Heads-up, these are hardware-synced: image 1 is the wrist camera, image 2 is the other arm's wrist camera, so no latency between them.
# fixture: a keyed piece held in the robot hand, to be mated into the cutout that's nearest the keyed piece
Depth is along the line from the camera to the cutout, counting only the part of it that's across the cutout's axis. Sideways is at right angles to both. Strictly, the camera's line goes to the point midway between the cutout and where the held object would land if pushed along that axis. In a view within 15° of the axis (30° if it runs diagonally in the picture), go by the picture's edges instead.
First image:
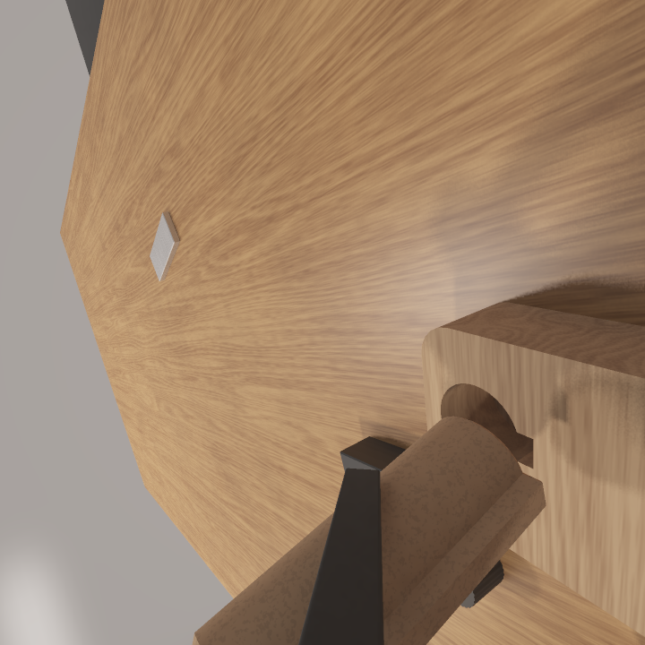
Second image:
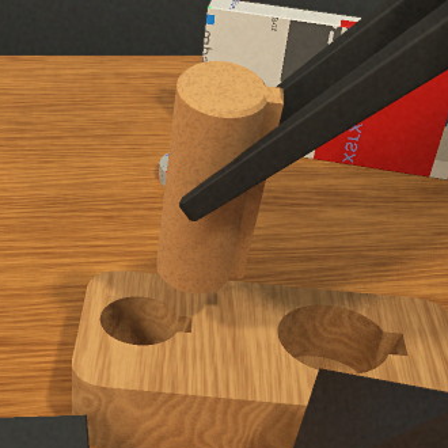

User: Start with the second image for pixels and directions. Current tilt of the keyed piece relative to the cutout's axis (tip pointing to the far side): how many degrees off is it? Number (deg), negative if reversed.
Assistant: 12
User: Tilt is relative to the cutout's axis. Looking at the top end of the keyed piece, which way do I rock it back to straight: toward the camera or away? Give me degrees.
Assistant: Away from the camera, 12°
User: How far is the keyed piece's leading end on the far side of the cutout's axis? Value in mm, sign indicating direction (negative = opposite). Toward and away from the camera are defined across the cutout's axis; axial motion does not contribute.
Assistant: 7.2
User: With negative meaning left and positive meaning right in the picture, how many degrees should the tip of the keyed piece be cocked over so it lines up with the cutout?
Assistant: 2°
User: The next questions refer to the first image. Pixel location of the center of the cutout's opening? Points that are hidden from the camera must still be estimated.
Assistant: (476, 429)
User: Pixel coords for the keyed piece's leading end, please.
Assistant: (480, 458)
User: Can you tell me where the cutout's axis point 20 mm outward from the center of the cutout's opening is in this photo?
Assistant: (427, 458)
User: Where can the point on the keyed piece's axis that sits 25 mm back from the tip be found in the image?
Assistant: (409, 528)
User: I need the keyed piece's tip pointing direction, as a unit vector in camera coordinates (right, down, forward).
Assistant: [0.76, -0.47, 0.45]
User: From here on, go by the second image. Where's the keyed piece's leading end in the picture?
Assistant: (193, 268)
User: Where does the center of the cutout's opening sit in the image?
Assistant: (140, 320)
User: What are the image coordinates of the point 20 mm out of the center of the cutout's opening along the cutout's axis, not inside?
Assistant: (143, 272)
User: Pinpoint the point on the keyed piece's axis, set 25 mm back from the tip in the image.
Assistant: (202, 212)
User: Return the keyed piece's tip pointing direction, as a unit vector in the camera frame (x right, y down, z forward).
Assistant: [-0.09, 0.59, 0.80]
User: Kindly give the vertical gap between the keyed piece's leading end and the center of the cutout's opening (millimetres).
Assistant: 18.5 mm
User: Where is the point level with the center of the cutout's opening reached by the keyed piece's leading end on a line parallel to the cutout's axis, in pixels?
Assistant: (188, 312)
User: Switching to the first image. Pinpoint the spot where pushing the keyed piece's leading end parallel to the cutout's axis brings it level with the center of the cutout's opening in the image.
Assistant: (528, 428)
